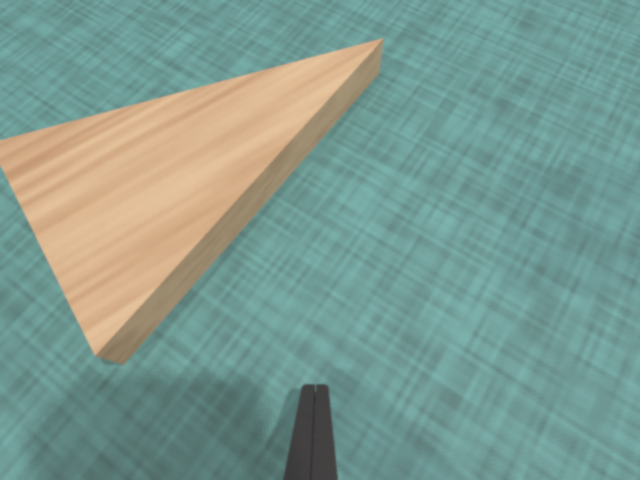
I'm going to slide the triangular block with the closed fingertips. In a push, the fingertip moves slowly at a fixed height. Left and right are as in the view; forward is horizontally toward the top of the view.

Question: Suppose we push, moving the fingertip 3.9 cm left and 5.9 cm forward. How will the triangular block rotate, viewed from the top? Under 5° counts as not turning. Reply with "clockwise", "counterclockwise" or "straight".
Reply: straight
